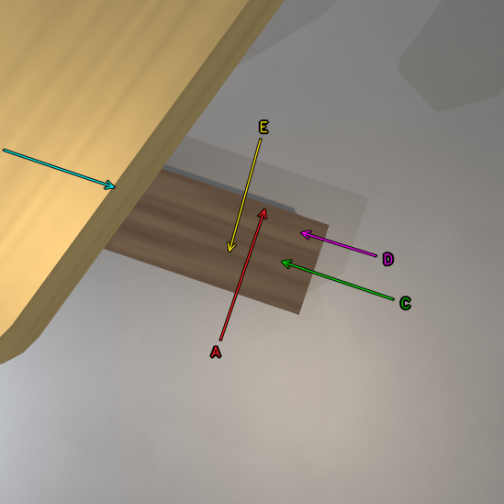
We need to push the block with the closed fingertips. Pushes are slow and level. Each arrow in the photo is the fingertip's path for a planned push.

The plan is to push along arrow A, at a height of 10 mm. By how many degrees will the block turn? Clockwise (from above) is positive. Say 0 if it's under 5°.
-51
